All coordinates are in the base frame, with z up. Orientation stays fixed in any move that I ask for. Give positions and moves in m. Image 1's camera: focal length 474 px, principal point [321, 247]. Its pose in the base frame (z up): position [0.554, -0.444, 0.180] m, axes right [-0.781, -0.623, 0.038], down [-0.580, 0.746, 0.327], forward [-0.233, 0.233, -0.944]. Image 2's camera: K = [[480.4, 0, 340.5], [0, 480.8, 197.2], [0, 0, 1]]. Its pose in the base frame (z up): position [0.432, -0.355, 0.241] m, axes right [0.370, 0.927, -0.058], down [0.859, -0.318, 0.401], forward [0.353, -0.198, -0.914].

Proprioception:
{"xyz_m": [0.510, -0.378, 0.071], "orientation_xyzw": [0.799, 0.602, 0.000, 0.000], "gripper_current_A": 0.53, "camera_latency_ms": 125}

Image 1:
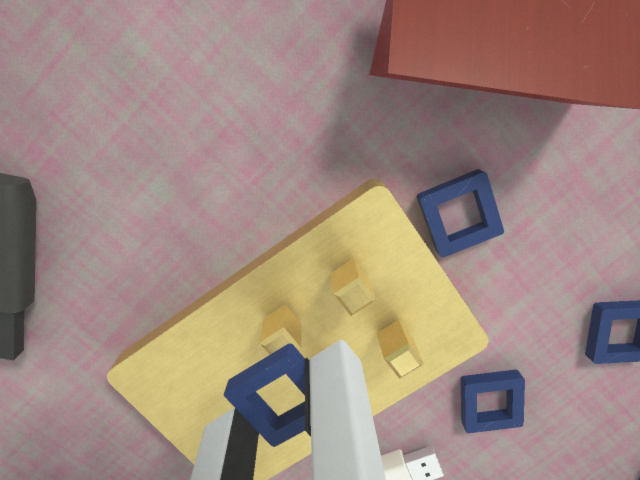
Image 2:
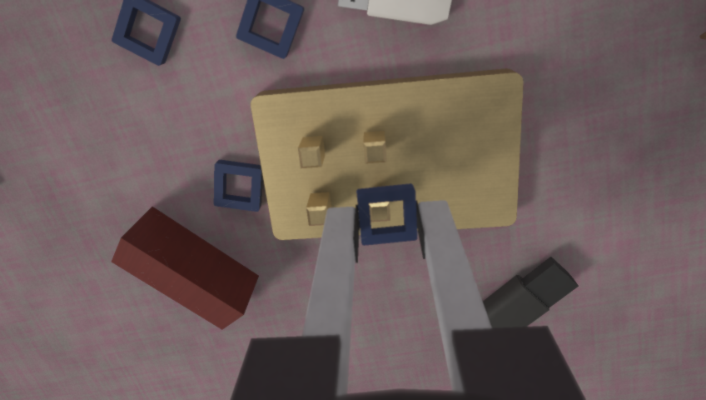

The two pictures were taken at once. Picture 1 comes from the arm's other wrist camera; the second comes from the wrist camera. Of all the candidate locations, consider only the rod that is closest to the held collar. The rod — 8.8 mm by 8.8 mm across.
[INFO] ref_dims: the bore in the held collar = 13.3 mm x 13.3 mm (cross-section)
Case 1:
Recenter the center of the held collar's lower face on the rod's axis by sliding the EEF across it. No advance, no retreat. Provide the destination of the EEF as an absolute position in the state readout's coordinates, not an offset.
[0.515, -0.382, 0.071]
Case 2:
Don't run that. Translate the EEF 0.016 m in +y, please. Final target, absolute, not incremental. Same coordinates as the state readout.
[0.510, -0.362, 0.071]
